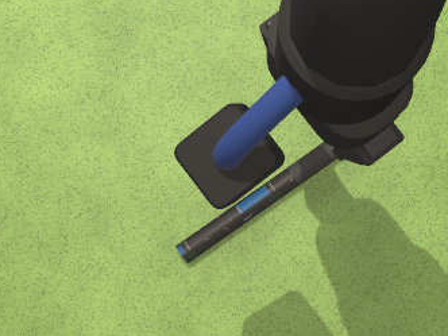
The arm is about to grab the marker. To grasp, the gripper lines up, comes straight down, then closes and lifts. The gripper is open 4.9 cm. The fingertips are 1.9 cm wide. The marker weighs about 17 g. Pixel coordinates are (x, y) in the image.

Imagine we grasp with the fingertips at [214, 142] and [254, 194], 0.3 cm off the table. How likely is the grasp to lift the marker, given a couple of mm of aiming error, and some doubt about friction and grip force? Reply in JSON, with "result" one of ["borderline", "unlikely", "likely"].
{"result": "unlikely"}
